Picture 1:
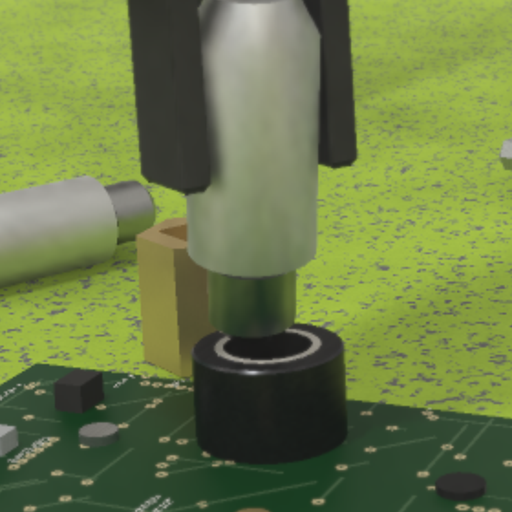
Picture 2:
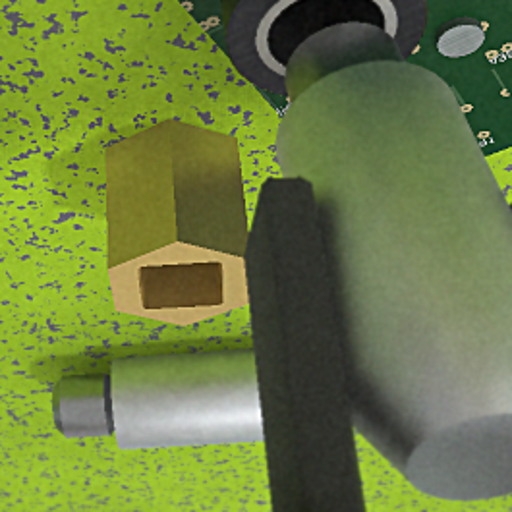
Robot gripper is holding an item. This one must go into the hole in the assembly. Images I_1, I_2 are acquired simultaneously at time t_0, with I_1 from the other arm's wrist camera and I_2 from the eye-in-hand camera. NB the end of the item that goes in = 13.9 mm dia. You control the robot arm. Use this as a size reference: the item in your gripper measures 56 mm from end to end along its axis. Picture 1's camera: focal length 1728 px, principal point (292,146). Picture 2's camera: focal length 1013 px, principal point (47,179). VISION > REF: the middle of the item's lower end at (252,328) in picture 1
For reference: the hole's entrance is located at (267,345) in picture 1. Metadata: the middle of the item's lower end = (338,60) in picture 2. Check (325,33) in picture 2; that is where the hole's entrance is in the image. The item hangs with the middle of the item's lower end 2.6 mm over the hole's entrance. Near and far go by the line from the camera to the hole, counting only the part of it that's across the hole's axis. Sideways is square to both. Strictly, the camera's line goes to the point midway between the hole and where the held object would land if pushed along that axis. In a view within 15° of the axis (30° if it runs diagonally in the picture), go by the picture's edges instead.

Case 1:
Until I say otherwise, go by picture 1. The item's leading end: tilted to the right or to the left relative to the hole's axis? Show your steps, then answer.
Leading end at (252,328)
50 mm back along its center line: (252,27)
If it were straight, that would be at (235,15)
The difference has a component of 16.4 px to the right
At about 6.67 px/mm, that's 16.4 / 6.67 = 2.5 mm
Its rear end leans asin(2.5 / 50) = 3° that way, so its leading end points to the left
Final answer: left
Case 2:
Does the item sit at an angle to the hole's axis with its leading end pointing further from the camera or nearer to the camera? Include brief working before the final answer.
If it were straight, the item would be seen about 72° from end-on
It's seen about 62° from end-on
Its rear end leans 72 - 62 = 10° nearer to the camera, so its leading end points further from the camera
Final answer: further
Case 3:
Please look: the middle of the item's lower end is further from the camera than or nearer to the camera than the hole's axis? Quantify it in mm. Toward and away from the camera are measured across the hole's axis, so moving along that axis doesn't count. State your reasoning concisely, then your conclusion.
Picture 1: leading end at (252,328), hole at (267,345)
Picture 2: leading end at (338,60), hole at (325,33)
Let g be the gap along the axis, d the offset away from picture 1's camera, and s the offset to the right in picture 1
s ≈ -2.3 mm
In picture 1 it looks 2.8 mm out along the axis: 0.95 g + 0.32 d = 2.8
In picture 2 it looks 0.8 mm across the axis (right is positive): -0.72 d - 0.69 s = 0.8
Solving: g = 2.6 mm, d = 1.1 mm
Final answer: 1.1 mm further
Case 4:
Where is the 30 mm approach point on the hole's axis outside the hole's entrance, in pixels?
(258,160)
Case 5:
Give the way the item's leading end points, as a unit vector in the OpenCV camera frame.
[-0.01, 0.93, 0.37]
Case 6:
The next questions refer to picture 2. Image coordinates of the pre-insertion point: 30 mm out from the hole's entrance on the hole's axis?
(368,235)
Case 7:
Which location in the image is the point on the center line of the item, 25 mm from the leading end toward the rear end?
(391,201)
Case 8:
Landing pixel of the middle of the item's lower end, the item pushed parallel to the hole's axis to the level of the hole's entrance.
(335,45)
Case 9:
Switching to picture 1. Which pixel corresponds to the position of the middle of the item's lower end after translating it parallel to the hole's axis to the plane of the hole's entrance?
(252,343)
